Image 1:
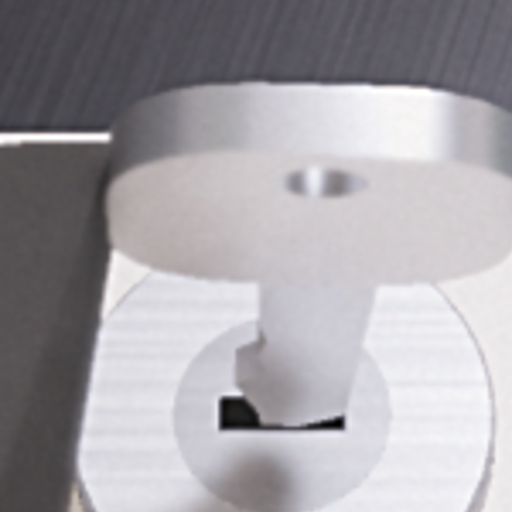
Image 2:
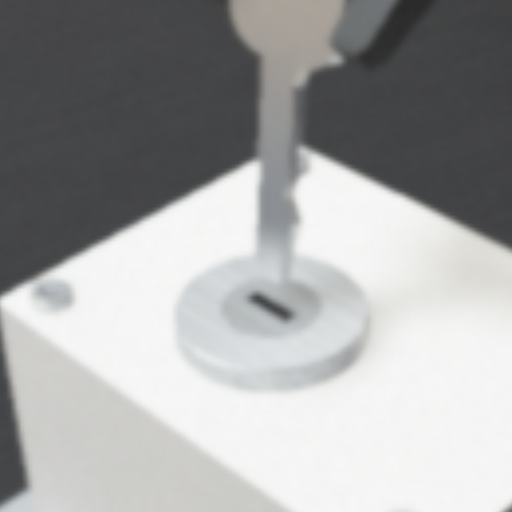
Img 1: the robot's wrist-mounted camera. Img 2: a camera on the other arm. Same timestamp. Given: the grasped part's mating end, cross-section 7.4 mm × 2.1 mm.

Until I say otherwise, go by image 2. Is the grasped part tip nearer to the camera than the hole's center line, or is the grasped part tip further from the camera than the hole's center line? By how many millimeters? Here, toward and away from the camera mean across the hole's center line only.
1.0 mm further
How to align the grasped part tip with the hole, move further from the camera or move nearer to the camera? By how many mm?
1.0 mm nearer
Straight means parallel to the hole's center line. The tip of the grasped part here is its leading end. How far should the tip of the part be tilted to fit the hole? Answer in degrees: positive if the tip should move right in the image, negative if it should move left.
+4°
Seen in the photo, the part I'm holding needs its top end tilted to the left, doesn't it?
Yes
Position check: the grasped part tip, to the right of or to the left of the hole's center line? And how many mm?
1.0 mm right
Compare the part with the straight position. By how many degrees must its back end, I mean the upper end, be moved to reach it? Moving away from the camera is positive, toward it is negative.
-10°
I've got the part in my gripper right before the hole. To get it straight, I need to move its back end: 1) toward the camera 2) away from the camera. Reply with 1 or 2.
1
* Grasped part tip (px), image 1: [280, 408]
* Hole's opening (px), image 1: [282, 413]
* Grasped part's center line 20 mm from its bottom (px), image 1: [296, 312]
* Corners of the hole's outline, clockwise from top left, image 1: [219, 395], [345, 395], [345, 432], [218, 432]
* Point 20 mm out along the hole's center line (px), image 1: [271, 261]
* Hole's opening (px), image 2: [271, 307]
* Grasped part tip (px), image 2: [278, 279]
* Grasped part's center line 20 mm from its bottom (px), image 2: [286, 135]
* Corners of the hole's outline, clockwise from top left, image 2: [244, 298], [257, 290], [298, 315], [285, 323]
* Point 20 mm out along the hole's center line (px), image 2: [267, 178]
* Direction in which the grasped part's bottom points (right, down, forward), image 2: [-0.04, 0.91, 0.41]
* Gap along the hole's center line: 3.8 mm
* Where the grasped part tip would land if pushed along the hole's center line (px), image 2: [278, 302]
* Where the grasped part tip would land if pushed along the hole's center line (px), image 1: [282, 434]
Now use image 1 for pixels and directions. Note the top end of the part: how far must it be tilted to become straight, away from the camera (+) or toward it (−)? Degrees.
10°
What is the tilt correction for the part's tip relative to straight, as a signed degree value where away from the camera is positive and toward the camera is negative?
-10°
